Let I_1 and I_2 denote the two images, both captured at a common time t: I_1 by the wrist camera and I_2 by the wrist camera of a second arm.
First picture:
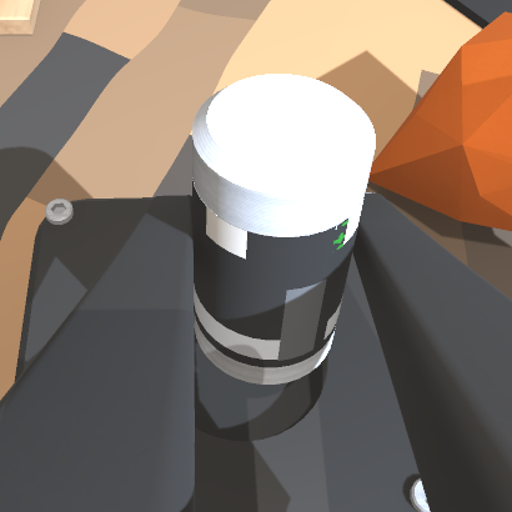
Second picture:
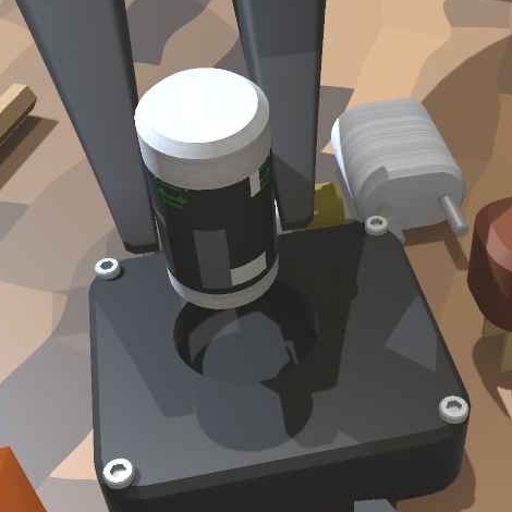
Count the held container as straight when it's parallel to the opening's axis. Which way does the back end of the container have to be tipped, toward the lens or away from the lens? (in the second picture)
Away from the lens
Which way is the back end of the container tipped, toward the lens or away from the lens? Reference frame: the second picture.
Toward the lens
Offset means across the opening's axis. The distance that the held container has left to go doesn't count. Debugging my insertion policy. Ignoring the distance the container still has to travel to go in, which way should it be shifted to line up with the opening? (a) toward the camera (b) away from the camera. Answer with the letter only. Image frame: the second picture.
a
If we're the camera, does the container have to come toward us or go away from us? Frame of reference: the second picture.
toward us
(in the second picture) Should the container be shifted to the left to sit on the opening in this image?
No
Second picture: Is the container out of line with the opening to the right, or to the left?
left
